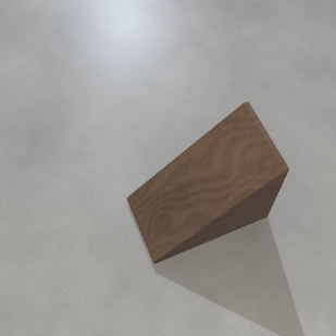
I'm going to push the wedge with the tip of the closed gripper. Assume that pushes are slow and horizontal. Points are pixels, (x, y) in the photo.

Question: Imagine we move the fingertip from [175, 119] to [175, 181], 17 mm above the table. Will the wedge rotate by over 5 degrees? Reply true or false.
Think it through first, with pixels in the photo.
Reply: In the photo, it goes mostly down.
The center of mass is at [215, 187].
The push's line passes left of the center of mass.
Pushing down, left of the center of mass, turns it counterclockwise.
Answer: true
